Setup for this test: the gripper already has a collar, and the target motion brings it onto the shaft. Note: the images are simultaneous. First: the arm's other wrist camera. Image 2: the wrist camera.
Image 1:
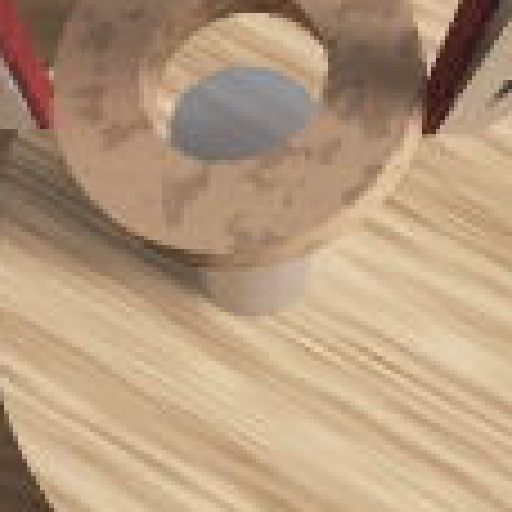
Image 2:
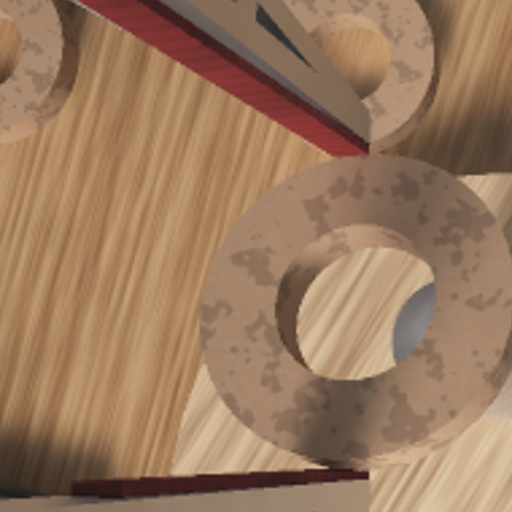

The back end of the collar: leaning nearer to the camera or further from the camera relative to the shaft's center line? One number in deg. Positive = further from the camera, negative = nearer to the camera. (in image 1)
-2

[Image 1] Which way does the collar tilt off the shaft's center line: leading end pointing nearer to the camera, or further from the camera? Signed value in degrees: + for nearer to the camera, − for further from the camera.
-2

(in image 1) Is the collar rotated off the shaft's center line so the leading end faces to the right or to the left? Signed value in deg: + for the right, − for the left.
12

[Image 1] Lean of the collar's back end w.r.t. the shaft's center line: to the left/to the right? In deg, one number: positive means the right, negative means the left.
-12

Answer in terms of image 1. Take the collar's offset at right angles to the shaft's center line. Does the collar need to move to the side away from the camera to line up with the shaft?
Yes

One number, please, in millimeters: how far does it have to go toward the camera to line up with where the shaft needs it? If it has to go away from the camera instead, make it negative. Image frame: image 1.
-5.6 mm
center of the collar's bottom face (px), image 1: (245, 97)
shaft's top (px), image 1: (247, 134)
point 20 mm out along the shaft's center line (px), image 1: (243, 54)
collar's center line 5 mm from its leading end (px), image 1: (234, 77)
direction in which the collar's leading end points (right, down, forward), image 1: [0.18, 0.26, 0.95]
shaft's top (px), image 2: (454, 340)
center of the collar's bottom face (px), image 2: (372, 319)
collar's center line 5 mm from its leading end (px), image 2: (357, 304)
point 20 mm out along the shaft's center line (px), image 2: (420, 318)
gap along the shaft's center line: 21.3 mm
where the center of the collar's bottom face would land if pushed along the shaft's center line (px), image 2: (415, 343)
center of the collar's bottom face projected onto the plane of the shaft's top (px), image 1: (249, 179)
